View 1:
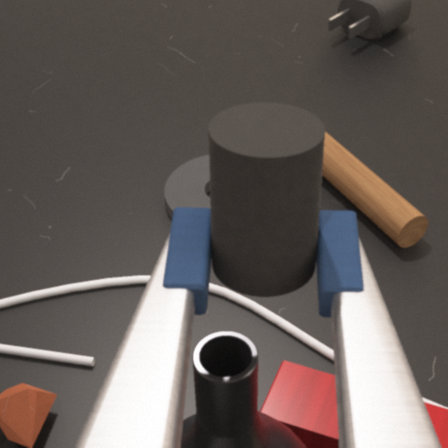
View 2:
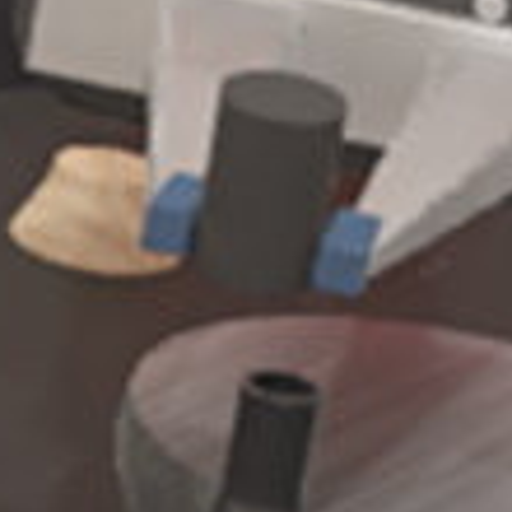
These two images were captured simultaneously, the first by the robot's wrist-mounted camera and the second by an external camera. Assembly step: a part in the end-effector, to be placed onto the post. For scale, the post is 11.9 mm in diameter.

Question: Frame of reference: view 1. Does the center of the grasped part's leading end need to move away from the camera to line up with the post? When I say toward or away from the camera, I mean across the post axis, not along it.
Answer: No
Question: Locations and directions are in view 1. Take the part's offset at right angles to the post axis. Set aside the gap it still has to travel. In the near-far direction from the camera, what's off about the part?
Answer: It's too far from the camera.
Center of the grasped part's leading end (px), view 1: (263, 264)
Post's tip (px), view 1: (225, 355)
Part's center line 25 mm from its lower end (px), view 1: (266, 135)
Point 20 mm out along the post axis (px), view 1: (223, 276)
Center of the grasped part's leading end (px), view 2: (253, 269)
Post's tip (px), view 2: (283, 384)
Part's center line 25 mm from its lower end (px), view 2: (282, 104)
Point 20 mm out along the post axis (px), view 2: (308, 252)
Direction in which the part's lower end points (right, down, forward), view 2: [-0.12, 0.88, 0.46]
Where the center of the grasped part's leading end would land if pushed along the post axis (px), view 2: (230, 386)
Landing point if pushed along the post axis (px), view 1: (262, 333)
